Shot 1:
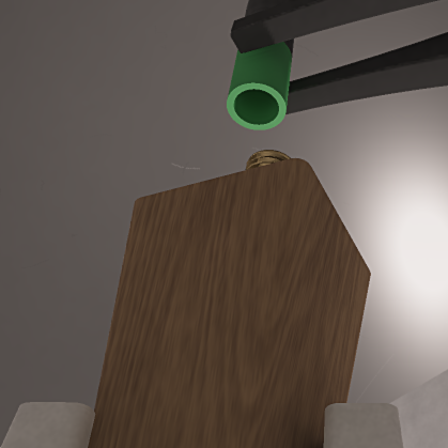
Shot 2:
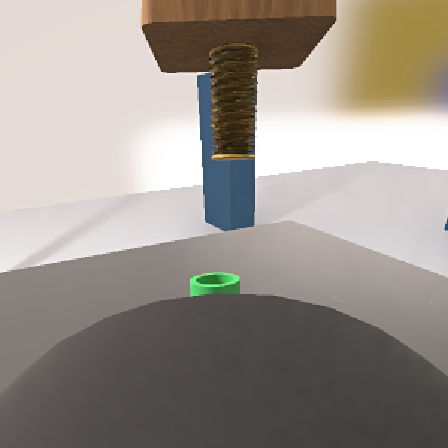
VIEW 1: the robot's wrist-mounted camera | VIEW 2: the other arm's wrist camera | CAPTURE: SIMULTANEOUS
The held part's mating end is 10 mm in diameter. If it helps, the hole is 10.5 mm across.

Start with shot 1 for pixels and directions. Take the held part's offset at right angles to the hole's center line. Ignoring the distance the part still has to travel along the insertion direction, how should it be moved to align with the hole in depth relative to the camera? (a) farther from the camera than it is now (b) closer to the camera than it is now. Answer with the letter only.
a

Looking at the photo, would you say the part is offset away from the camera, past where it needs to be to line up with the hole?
No

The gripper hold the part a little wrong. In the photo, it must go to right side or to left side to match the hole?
Left side

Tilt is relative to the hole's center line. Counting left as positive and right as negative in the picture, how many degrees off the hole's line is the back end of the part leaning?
2.5°
